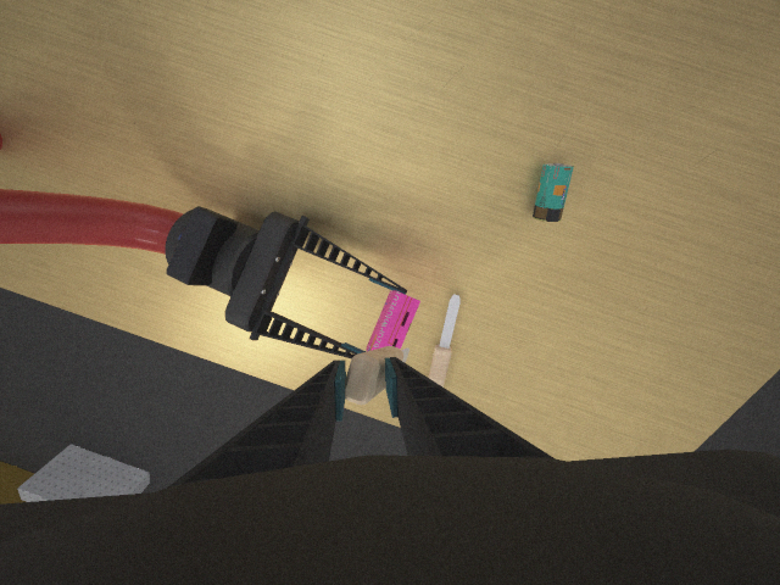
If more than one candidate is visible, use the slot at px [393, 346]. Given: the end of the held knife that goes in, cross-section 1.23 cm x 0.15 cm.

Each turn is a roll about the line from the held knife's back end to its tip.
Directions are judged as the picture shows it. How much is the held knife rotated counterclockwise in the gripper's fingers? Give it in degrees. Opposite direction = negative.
-20
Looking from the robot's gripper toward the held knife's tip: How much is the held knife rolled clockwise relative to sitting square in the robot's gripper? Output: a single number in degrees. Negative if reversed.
20
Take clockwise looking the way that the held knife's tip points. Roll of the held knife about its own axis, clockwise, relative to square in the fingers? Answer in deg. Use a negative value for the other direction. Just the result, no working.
20
